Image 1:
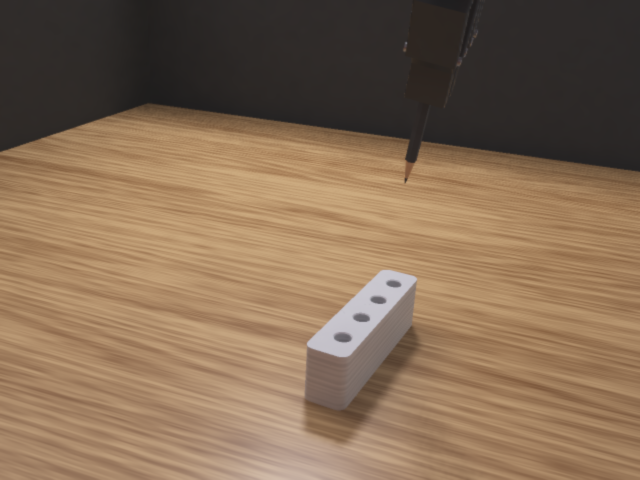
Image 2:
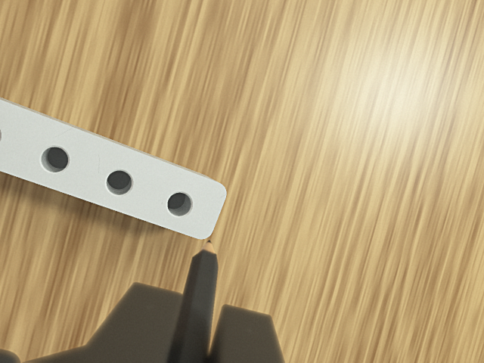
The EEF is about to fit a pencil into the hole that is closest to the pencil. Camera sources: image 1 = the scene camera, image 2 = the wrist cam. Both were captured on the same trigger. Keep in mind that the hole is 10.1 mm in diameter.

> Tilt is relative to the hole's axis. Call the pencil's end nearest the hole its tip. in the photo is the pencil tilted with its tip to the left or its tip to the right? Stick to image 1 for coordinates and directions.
left
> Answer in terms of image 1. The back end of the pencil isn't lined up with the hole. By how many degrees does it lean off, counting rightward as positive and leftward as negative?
+7°
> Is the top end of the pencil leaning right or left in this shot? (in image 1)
Right.
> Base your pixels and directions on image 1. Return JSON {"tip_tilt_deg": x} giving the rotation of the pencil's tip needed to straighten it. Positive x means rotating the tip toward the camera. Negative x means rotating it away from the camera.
{"tip_tilt_deg": 13}
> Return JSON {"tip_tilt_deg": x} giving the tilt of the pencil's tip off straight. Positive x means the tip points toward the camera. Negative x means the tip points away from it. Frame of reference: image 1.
{"tip_tilt_deg": -13}
